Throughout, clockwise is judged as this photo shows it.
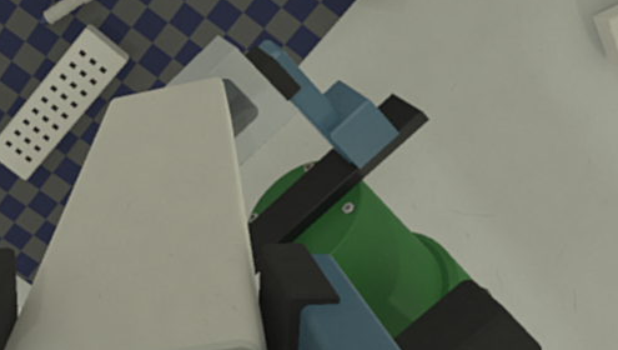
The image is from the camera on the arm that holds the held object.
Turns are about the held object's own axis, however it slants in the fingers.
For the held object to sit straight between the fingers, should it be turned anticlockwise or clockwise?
Clockwise
